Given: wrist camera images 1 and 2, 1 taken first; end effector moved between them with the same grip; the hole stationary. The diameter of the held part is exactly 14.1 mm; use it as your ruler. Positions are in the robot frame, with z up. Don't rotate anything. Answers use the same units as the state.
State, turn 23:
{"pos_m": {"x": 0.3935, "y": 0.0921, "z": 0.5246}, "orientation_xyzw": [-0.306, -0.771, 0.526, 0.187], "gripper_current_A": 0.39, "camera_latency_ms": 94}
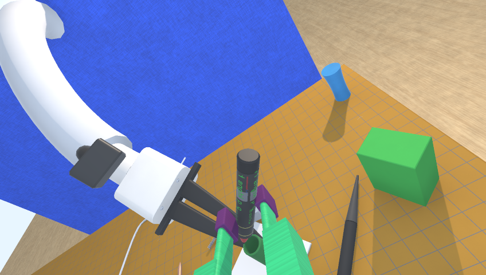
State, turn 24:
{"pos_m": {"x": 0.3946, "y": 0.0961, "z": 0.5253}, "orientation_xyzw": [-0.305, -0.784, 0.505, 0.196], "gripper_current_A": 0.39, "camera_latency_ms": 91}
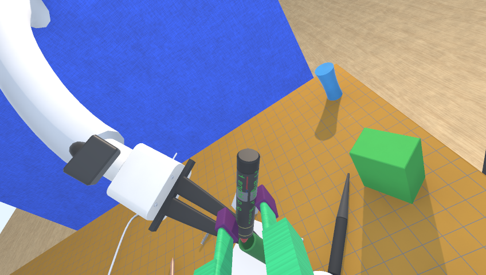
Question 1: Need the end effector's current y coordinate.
0.0961 m
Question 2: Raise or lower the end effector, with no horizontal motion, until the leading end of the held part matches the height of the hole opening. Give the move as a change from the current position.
{"x": 0.0000, "y": 0.0000, "z": -0.0077}
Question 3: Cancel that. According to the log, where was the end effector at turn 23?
{"x": 0.3935, "y": 0.0921, "z": 0.5246}
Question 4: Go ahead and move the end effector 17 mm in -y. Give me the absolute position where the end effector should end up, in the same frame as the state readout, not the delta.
{"x": 0.3946, "y": 0.0791, "z": 0.5253}
